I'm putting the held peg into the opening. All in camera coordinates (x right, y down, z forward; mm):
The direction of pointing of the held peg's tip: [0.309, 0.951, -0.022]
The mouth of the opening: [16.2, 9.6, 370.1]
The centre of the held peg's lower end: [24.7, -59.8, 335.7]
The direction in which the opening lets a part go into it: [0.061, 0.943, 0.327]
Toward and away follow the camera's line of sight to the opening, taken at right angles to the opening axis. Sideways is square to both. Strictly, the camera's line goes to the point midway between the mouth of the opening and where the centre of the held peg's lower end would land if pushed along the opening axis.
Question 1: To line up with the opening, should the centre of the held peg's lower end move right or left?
left

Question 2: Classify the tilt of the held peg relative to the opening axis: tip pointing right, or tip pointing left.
right

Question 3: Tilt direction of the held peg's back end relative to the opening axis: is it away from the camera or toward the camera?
away

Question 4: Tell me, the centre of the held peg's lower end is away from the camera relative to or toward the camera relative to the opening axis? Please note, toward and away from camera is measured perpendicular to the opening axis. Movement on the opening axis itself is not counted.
toward
